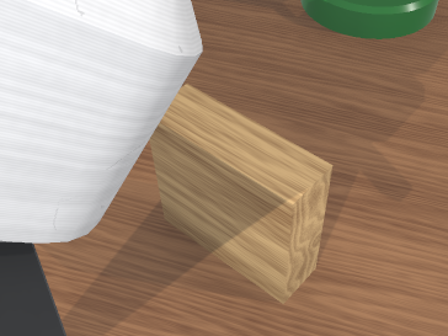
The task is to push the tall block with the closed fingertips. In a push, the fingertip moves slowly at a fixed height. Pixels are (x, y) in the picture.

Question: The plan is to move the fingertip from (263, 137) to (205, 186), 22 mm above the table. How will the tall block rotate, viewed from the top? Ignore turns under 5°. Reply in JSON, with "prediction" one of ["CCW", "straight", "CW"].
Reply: {"prediction": "CCW"}
